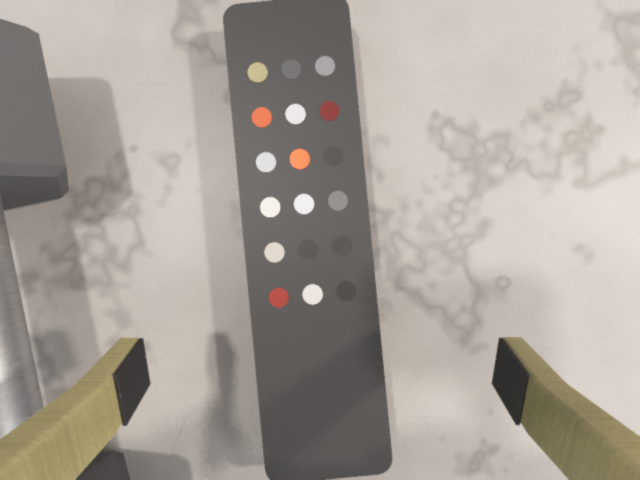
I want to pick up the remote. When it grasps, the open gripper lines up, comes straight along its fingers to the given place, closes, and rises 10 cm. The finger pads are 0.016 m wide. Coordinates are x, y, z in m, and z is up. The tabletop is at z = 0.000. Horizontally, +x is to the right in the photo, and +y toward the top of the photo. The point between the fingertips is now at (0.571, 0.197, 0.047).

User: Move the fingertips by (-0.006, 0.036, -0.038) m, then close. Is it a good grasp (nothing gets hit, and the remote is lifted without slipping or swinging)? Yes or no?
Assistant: Yes
